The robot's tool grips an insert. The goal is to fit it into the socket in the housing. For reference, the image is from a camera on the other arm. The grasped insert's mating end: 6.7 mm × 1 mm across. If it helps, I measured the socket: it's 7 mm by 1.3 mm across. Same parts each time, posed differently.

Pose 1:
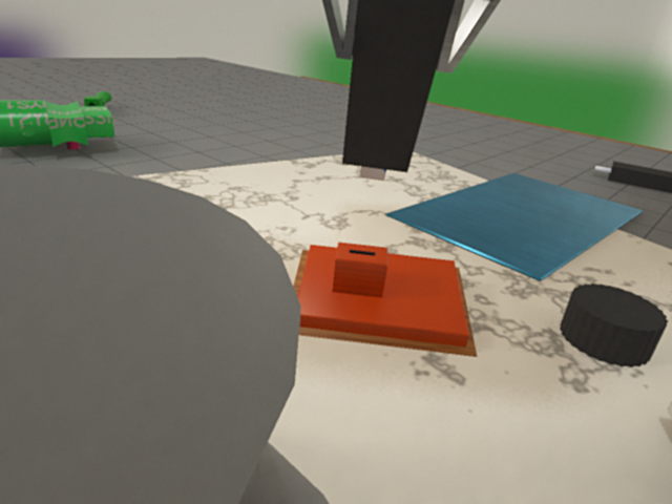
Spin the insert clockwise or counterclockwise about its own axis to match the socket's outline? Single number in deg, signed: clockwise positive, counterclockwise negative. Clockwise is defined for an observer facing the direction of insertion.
-1
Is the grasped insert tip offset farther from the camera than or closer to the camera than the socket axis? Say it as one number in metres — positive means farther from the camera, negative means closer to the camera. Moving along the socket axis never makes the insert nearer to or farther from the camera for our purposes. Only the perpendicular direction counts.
0.004
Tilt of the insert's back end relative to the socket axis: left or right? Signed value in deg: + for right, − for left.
2
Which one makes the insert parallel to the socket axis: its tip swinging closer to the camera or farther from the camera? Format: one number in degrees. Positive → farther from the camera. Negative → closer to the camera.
-23
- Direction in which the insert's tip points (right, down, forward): [-0.04, 0.53, 0.85]

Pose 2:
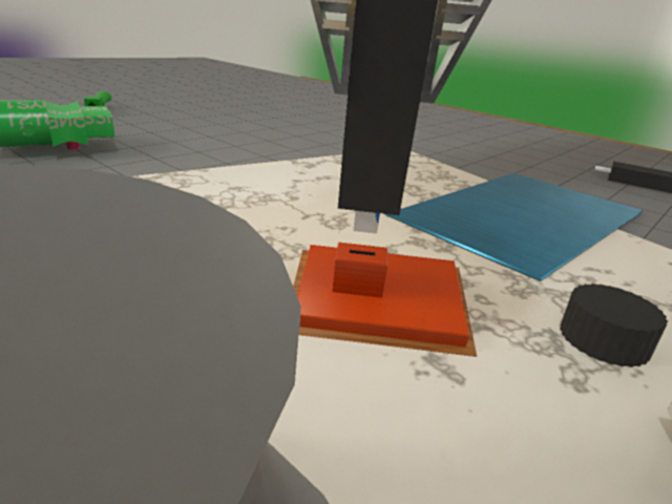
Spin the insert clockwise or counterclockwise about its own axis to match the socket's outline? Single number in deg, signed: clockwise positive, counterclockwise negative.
0
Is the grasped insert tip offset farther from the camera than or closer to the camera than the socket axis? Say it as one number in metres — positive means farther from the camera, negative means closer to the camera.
0.000
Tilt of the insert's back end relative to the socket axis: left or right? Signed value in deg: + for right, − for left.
0
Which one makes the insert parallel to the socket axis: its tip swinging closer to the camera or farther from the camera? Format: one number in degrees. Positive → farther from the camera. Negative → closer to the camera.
0
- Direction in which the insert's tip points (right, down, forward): [-0.07, 0.81, 0.58]

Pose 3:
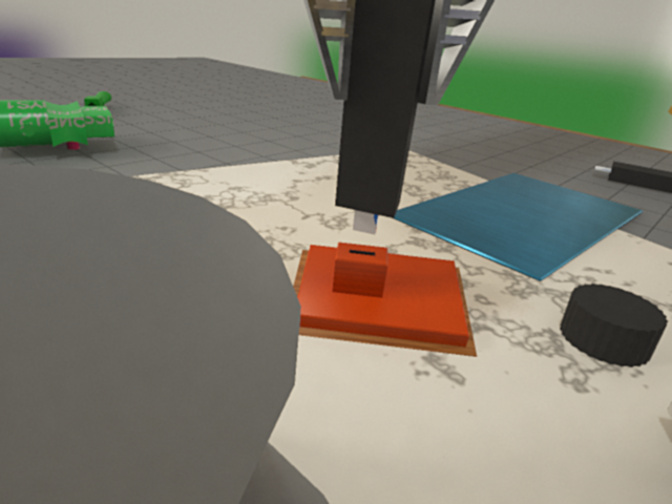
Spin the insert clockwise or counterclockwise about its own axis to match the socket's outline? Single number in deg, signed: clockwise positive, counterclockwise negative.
-11
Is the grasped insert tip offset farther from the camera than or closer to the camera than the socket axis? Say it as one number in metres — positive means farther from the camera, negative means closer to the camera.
0.002
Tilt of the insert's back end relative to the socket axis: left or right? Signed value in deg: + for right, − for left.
0
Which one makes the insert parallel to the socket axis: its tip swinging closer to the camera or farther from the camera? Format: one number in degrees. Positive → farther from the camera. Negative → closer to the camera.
0
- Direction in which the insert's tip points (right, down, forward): [-0.07, 0.81, 0.58]

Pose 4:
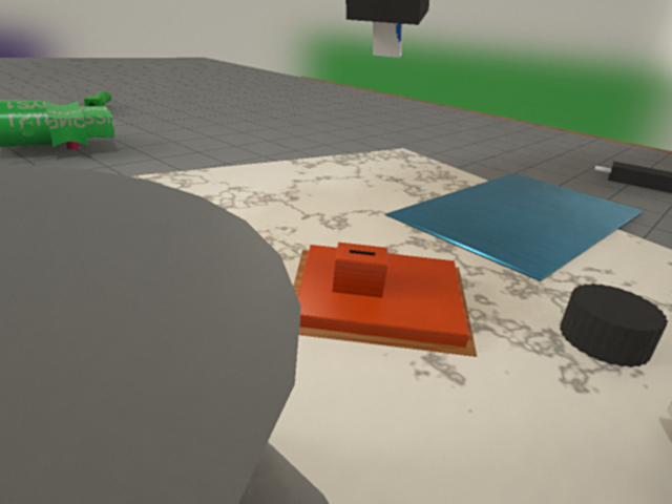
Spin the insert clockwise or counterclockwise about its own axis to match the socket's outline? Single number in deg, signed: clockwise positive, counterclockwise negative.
-16
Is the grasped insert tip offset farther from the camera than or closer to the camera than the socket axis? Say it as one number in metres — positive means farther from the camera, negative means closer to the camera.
0.007
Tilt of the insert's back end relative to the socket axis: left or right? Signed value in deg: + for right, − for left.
-6
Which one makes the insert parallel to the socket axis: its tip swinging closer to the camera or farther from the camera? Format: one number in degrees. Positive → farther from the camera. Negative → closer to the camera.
-10
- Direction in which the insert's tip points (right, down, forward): [0.06, 0.72, 0.70]

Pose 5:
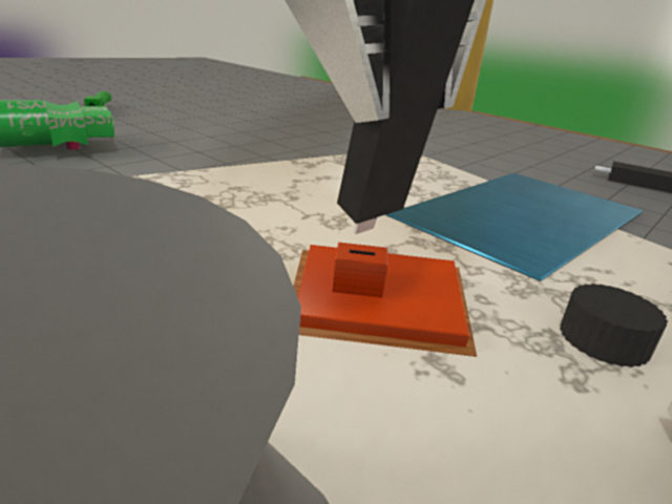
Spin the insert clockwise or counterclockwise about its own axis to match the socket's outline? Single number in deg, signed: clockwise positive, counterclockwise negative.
39
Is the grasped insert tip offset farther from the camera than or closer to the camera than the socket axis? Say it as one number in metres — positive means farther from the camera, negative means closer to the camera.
0.003
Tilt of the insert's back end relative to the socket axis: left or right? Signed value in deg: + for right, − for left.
6
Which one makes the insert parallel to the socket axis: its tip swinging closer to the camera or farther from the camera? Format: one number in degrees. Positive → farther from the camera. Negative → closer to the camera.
-8
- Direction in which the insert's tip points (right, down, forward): [-0.15, 0.71, 0.69]

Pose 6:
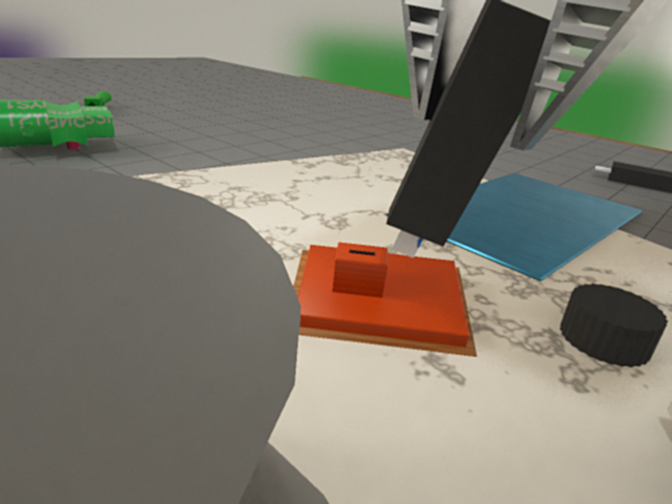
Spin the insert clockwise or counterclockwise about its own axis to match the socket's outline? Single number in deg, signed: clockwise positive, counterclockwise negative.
-6
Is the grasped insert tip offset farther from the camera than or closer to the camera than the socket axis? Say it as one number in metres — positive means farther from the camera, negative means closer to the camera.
-0.001
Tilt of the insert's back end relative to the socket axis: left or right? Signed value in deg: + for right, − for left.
14
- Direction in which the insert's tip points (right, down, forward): [-0.31, 0.77, 0.56]

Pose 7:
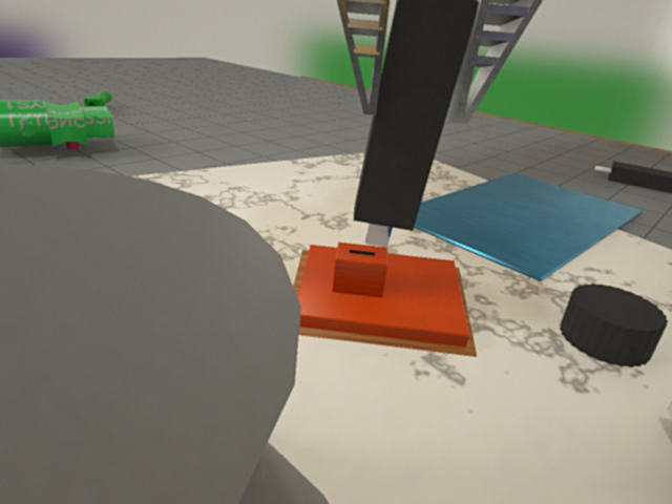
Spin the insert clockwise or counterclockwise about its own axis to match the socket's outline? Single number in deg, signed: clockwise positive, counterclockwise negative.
1
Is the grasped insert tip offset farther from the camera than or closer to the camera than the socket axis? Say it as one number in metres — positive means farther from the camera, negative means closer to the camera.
0.001
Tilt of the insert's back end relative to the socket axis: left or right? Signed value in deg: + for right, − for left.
5
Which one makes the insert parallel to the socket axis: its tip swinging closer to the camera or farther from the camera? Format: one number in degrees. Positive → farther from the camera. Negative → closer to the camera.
2
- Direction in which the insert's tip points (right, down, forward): [-0.15, 0.82, 0.55]

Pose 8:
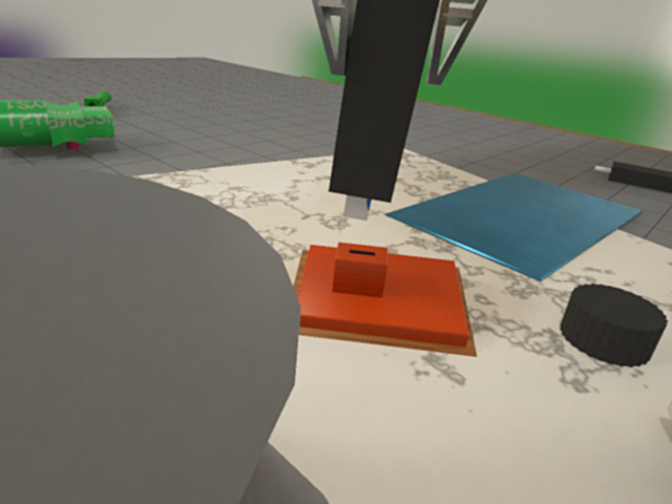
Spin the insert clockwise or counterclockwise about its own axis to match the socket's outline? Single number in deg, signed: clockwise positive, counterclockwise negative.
-1
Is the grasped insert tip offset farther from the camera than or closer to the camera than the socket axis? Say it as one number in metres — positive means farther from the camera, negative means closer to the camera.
0.000
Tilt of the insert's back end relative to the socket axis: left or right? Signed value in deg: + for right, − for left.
4
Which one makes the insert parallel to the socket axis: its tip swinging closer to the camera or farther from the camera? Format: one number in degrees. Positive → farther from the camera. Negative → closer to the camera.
0
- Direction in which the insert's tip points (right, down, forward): [-0.13, 0.80, 0.58]
